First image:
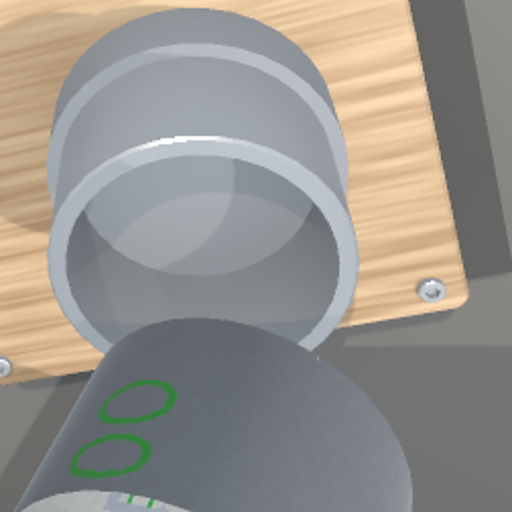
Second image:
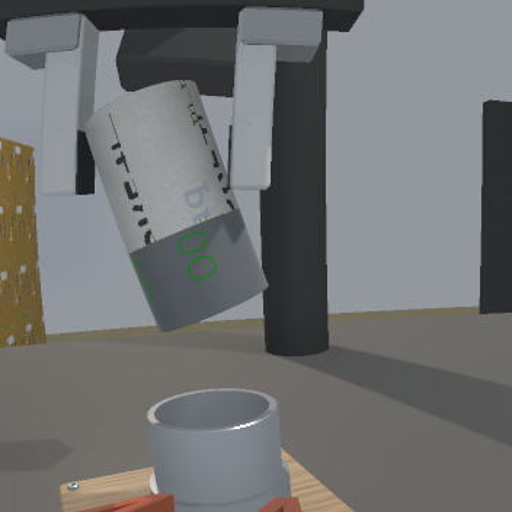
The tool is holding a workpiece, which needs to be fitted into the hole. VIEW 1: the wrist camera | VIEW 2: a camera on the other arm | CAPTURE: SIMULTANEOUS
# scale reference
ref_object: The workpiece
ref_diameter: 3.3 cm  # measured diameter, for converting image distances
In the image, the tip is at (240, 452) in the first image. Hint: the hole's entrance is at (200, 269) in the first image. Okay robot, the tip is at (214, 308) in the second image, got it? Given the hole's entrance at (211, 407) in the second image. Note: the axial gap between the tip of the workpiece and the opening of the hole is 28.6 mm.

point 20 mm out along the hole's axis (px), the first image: (207, 386)
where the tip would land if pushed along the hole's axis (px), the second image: (221, 407)

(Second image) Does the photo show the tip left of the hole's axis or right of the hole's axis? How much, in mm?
right, 2.9 mm

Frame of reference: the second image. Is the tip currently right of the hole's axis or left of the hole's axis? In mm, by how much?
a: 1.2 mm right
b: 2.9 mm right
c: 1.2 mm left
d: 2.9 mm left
b
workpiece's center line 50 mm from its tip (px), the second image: (151, 140)
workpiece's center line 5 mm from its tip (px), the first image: (226, 489)
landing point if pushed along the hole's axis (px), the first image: (223, 272)

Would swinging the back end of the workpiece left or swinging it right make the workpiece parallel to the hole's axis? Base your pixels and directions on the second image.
right

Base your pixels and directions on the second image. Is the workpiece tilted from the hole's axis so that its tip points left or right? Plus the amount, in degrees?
right, 19°

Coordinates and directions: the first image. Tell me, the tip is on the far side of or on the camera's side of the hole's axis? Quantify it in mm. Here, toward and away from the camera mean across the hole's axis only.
far side, 0.5 mm

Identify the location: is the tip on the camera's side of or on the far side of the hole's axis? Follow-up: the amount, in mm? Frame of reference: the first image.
far side, 0.5 mm

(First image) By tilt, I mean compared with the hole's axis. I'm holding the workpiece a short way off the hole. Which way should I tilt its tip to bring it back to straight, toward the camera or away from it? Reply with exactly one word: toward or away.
toward

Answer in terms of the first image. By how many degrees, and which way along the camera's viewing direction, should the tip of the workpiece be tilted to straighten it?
4° toward the camera
